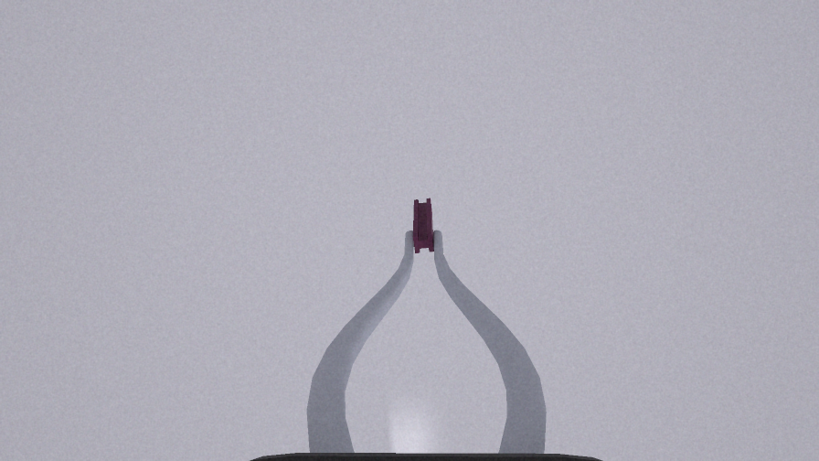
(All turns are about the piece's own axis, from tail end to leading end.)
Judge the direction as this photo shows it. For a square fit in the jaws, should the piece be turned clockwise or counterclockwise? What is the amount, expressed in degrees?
6° clockwise
